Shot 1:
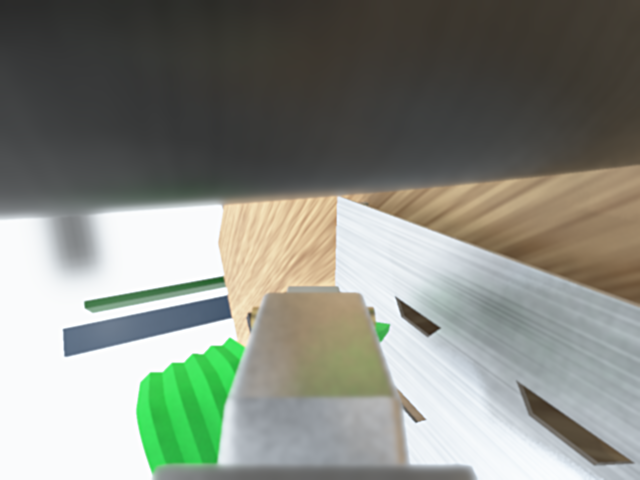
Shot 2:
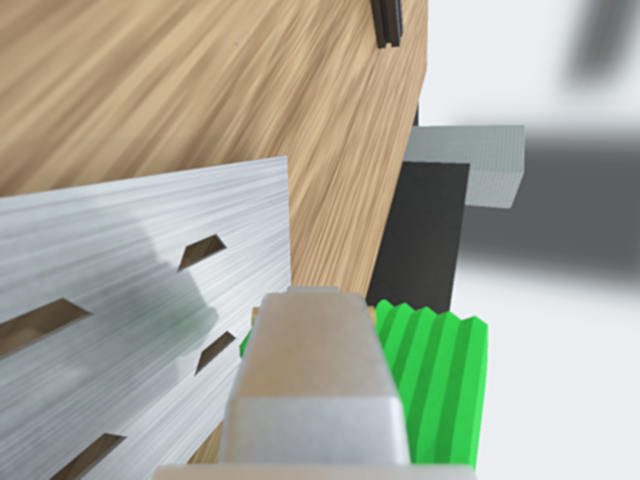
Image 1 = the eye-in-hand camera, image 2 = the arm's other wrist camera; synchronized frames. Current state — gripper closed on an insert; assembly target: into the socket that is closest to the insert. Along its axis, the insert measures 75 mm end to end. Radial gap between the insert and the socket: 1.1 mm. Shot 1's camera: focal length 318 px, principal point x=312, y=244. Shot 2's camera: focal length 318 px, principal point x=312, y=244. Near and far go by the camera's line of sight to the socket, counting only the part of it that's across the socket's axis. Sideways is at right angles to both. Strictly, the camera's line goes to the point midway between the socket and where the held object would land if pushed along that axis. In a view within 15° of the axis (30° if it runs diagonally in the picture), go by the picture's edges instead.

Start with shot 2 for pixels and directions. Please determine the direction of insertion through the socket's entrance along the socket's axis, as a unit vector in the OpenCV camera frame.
[-0.91, -0.14, 0.40]
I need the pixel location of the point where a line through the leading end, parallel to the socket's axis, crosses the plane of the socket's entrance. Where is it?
x=225, y=331
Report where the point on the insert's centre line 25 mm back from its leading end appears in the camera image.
x=304, y=356
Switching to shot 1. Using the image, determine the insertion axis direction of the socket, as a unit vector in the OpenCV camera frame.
[0.91, -0.15, 0.39]
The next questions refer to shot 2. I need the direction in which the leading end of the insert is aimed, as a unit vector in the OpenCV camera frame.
[-0.84, -0.07, 0.54]
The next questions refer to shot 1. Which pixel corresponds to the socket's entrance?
x=414, y=318
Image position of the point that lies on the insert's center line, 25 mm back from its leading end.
x=322, y=357
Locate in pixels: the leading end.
x=380, y=326
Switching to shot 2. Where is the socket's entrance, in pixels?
x=216, y=348
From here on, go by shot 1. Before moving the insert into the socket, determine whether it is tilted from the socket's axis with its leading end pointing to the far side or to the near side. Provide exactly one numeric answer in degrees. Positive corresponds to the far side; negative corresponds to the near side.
+1
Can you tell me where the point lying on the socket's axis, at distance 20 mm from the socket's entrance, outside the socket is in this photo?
x=366, y=333
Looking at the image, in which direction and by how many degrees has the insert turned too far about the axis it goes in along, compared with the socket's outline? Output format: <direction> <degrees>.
counterclockwise 24
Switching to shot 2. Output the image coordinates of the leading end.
x=247, y=338
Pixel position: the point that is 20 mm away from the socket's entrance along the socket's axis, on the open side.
x=262, y=364
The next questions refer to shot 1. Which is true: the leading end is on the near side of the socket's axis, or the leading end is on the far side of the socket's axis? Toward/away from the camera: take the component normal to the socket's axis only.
far side
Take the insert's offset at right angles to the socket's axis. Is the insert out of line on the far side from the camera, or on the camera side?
On the far side from the camera, 7 mm.
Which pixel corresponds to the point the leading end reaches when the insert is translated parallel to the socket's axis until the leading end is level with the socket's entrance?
x=403, y=319
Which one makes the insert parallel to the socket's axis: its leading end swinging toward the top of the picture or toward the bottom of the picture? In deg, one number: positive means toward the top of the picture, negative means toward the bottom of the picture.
-10
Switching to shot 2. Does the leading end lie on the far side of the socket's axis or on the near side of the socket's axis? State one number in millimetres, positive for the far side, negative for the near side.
+2
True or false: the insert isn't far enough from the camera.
False
